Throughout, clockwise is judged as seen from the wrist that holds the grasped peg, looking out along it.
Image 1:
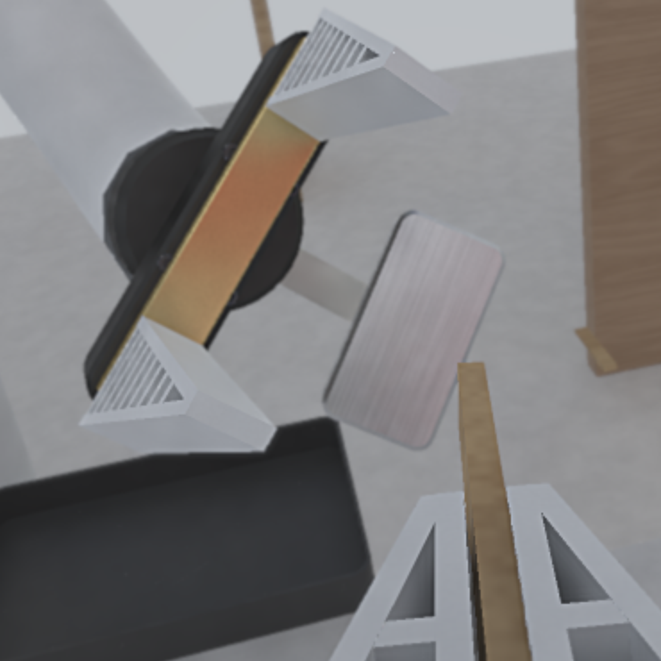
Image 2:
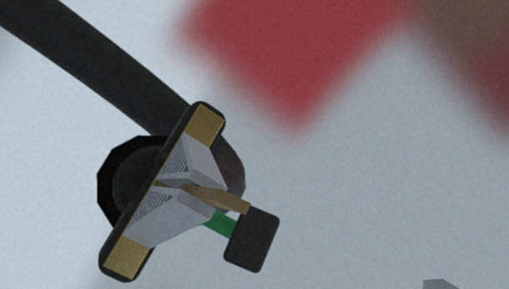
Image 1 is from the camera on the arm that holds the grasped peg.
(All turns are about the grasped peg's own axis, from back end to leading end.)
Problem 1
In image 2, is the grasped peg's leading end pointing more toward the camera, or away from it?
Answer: toward
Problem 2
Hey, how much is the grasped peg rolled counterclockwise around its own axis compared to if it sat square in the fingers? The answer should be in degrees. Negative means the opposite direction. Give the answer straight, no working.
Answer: -5
